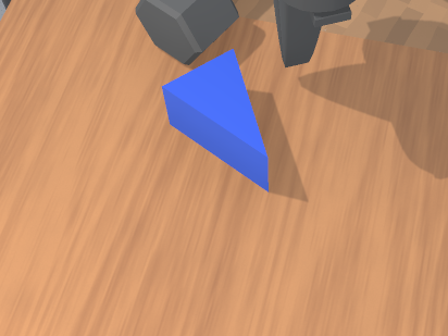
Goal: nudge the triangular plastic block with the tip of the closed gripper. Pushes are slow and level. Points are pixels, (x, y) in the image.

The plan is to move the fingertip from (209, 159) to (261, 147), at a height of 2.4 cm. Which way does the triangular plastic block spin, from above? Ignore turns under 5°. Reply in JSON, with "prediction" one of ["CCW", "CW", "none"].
{"prediction": "CCW"}
